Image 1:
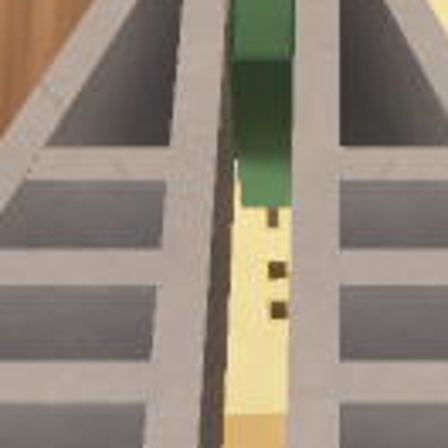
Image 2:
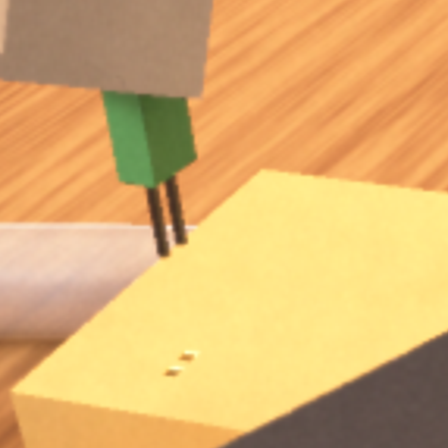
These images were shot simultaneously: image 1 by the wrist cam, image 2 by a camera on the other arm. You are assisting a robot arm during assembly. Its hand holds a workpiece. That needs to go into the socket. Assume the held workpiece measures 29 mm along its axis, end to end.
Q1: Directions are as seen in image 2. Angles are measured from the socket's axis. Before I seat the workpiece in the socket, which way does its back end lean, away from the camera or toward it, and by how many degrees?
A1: Away from the camera, by 2 degrees.
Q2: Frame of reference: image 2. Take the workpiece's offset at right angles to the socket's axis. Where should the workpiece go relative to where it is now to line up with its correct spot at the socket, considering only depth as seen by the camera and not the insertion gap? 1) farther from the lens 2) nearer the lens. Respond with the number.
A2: 2
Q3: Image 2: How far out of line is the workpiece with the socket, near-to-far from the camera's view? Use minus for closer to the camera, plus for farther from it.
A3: +2 mm
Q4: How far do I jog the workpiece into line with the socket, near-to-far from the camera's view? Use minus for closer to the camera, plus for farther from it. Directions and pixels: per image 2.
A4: -2 mm
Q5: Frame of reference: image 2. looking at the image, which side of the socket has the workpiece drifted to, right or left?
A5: right
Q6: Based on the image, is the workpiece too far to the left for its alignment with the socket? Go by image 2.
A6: No
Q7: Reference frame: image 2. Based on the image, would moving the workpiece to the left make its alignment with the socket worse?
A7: No
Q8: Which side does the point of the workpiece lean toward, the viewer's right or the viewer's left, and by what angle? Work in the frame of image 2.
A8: The viewer's left, 2°
